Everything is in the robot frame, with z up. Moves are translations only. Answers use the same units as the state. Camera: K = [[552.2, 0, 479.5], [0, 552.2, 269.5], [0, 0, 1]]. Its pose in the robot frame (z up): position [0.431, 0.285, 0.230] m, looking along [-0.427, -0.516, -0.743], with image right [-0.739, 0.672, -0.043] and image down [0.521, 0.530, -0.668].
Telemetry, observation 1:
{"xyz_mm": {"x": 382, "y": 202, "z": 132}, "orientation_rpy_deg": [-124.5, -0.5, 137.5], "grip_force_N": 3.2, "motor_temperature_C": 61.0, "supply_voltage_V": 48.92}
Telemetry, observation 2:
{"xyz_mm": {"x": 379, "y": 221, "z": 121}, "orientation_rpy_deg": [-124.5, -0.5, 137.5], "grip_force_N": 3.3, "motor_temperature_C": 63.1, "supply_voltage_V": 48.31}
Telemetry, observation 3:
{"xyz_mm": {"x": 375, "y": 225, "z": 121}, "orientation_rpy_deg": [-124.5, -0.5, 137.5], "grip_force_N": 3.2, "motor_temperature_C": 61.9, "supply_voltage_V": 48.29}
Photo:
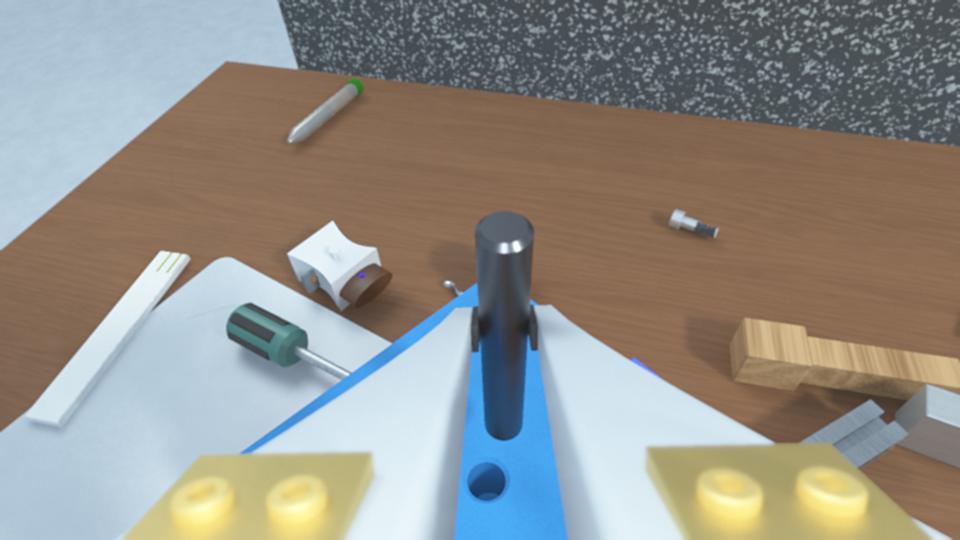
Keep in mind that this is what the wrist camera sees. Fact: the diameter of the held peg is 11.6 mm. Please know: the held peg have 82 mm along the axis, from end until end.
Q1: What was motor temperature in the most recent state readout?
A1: 61.9 C

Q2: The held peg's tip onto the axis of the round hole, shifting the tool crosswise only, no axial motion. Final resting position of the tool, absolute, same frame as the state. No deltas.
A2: {"x": 386, "y": 229, "z": 121}
